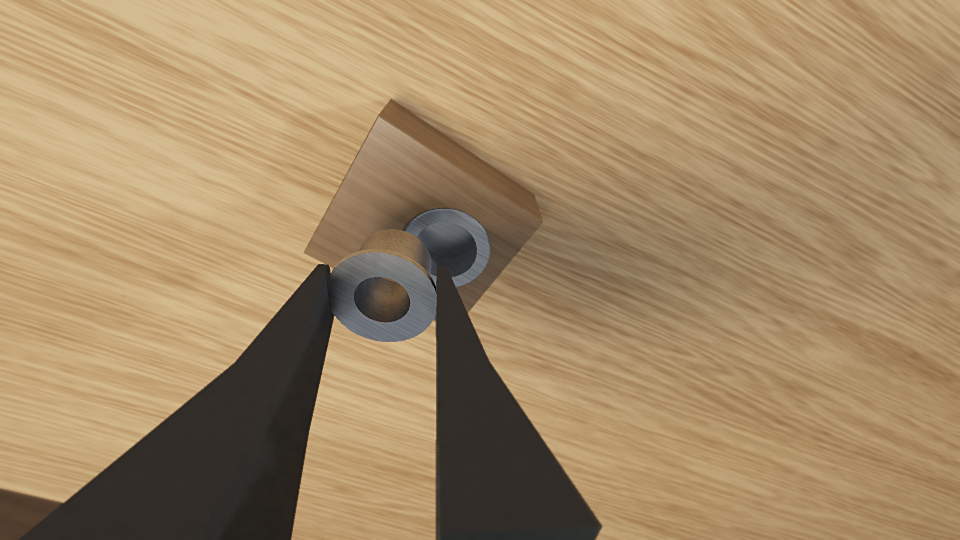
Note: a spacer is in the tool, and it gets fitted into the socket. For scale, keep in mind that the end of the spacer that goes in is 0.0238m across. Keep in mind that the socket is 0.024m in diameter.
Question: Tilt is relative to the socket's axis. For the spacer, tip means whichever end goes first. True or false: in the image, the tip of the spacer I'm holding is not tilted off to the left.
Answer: True
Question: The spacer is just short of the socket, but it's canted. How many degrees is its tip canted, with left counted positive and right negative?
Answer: -2°
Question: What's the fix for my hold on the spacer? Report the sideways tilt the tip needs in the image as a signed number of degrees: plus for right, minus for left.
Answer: -2°
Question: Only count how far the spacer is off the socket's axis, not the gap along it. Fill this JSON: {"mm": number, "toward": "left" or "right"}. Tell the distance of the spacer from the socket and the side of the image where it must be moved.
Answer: {"mm": 16.4, "toward": "right"}
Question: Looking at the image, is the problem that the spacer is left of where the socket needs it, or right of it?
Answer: It's left of it.
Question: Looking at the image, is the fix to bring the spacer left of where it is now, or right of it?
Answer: The fix is to bring it right.
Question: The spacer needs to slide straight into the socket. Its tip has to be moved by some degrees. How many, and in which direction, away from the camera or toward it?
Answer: 2 degrees, away from the camera.
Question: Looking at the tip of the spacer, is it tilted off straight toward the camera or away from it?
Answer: Toward
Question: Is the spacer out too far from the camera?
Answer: No
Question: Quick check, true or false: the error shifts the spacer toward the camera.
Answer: True
